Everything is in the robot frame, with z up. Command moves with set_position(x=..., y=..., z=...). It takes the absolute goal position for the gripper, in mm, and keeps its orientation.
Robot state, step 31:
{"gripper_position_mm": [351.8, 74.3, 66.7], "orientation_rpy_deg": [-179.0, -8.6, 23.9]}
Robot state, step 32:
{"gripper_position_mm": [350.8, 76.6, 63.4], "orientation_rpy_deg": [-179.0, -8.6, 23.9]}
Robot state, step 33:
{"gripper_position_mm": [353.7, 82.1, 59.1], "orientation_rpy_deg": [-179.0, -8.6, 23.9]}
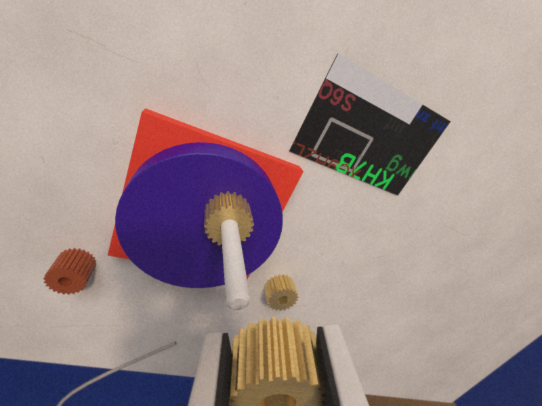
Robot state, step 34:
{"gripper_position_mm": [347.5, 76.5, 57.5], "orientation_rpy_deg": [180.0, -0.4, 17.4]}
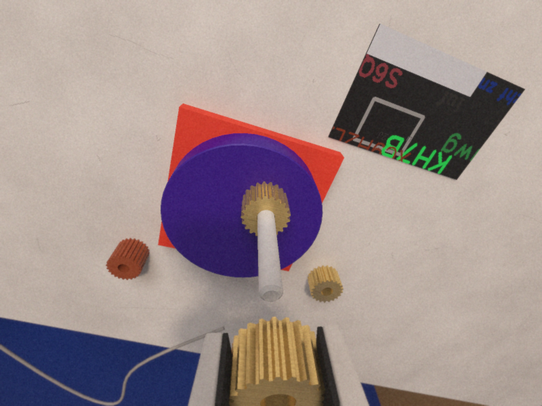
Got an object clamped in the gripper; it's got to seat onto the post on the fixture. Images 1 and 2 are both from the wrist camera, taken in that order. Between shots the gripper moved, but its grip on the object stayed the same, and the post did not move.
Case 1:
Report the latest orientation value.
[180.0, -0.4, 17.4]
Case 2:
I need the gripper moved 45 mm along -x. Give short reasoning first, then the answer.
Now at [347.5, 76.5, 57.5]
Move by [-45.0, 0.0, 0.0]
x: 347.5 - 45.0 = 302.5
y: 76.5 + 0.0 = 76.5
z: 57.5 + 0.0 = 57.5
Answer: set_position(x=302.5, y=76.5, z=57.5)
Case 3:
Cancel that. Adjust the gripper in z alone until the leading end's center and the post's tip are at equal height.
set_position(x=347.5, y=76.5, z=41.6)
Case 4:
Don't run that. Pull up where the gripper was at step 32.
[350.8, 76.6, 63.4]
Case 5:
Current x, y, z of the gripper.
[347.5, 76.5, 57.5]
